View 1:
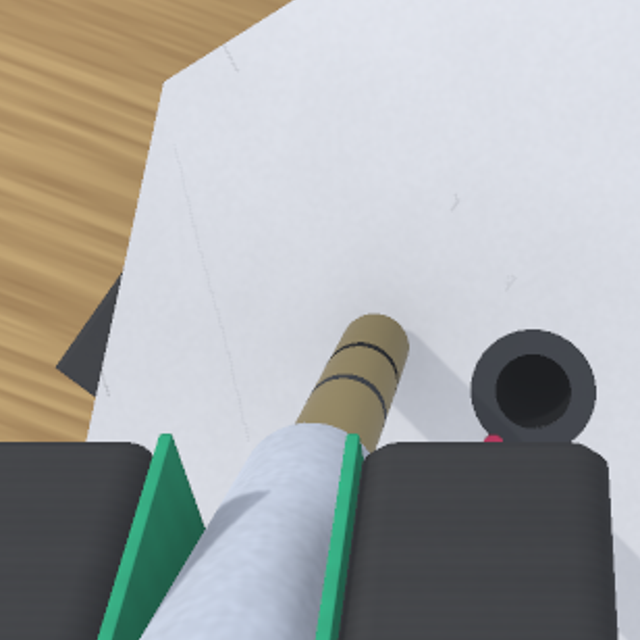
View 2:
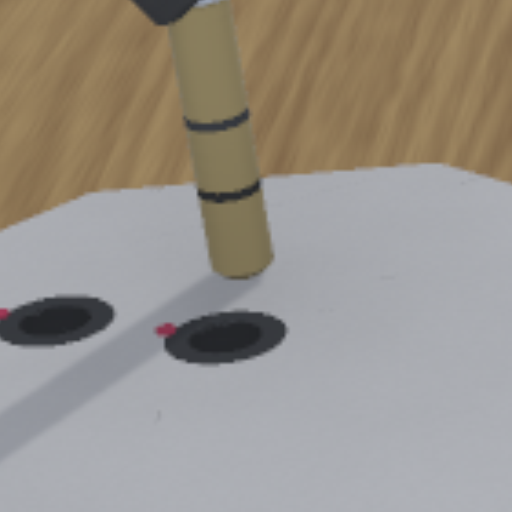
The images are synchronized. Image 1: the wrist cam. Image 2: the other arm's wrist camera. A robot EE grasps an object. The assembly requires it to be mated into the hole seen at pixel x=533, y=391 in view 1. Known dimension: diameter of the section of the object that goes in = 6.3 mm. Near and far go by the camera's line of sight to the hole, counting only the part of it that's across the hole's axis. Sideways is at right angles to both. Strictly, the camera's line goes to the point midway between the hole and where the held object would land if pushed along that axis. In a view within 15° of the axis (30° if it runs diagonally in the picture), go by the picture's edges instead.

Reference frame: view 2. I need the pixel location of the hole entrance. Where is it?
(225, 337)
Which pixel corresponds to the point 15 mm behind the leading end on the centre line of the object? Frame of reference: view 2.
(219, 132)
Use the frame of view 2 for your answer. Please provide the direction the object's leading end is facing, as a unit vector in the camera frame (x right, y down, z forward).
[0.13, 0.85, 0.52]
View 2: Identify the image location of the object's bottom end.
(243, 269)
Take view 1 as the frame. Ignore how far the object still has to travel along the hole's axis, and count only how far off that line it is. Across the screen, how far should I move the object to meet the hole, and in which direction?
15.3 mm to the right
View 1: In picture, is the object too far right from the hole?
No
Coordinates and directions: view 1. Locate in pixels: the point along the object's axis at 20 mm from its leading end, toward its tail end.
(338, 431)
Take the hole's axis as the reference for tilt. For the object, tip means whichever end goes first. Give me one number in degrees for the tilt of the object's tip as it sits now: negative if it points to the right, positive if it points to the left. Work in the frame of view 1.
+3.0°
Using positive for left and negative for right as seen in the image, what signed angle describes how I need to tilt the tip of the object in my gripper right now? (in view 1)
-3.0°
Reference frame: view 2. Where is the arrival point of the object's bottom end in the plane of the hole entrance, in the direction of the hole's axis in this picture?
(244, 272)
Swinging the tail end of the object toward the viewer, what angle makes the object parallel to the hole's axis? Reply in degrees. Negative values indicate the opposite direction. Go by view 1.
+1.3
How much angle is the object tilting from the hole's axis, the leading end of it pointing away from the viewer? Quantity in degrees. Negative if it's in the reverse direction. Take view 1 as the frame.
-1.3
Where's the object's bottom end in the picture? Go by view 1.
(376, 343)
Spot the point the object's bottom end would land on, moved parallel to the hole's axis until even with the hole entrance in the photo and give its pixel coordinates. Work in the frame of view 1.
(377, 342)
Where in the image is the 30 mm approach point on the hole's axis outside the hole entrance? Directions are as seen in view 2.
(183, 39)
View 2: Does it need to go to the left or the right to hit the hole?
left
